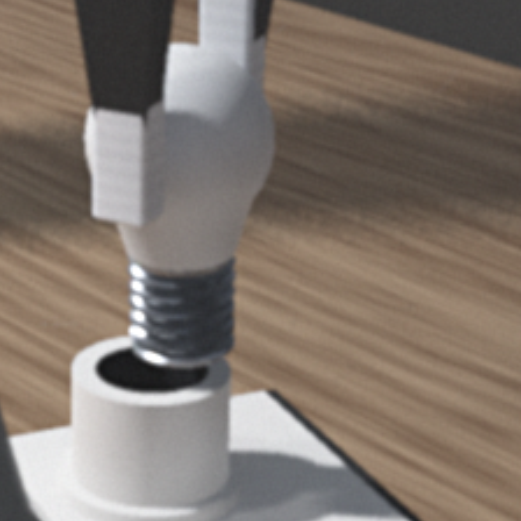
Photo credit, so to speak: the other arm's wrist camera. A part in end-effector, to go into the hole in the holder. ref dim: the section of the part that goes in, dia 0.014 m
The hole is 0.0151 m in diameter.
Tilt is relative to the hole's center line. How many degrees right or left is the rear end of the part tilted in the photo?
2° left.
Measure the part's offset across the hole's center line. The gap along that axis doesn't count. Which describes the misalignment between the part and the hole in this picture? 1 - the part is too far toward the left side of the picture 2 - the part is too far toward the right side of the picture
2
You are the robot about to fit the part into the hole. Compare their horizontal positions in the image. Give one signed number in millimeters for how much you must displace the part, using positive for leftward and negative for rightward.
+4.0 mm
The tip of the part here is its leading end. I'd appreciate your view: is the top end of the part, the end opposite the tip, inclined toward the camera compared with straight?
Yes
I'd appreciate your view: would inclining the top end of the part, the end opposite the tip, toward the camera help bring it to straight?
No
